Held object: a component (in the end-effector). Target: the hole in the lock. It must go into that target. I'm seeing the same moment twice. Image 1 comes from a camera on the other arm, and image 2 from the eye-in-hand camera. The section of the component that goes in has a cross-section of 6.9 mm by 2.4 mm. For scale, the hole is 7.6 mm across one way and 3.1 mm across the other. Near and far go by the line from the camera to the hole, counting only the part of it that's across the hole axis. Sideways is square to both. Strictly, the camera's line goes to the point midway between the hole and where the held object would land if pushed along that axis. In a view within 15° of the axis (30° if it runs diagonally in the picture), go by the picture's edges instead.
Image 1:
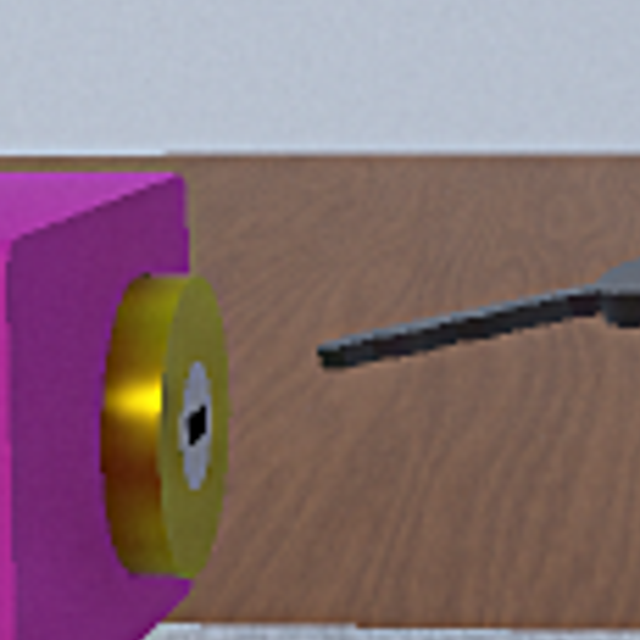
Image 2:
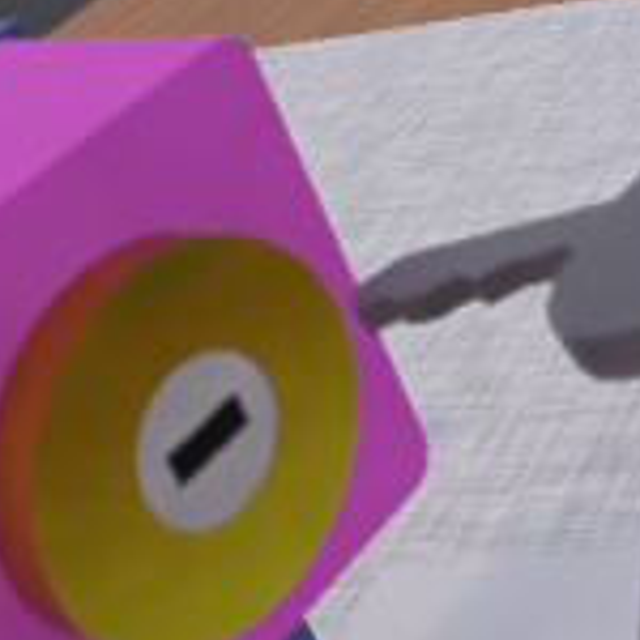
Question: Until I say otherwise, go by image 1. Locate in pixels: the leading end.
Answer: [321, 357]

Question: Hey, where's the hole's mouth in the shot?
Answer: [196, 426]

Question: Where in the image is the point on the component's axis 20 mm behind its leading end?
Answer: [514, 317]

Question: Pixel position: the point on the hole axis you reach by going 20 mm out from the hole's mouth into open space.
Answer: [395, 434]

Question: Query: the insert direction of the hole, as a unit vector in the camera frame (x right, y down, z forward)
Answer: [-0.93, 0.00, 0.37]

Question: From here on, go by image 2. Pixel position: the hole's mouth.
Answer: [208, 439]

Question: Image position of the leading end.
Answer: [363, 301]

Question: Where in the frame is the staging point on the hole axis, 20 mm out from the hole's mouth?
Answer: [386, 470]

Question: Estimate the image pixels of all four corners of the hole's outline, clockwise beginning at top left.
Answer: [163, 458], [235, 389], [250, 421], [179, 491]

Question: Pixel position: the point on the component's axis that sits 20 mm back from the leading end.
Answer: [529, 260]

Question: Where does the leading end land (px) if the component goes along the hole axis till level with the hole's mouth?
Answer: [272, 292]

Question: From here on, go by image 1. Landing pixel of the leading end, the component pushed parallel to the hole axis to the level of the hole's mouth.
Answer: [217, 354]

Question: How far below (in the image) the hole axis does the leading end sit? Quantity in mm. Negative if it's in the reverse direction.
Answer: -7.5

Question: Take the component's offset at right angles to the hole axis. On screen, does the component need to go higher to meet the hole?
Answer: No

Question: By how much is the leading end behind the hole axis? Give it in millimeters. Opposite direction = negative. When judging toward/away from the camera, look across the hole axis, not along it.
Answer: 9.1

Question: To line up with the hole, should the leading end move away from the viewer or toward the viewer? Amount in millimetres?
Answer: 9.1 mm toward

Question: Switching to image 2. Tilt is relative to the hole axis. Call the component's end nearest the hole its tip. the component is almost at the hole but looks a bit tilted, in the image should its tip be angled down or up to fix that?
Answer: its tip should be angled up.

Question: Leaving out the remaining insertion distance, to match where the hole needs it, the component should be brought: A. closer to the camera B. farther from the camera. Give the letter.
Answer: A

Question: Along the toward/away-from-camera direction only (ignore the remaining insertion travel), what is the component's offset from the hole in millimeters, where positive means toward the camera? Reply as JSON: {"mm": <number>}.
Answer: {"mm": -3.2}
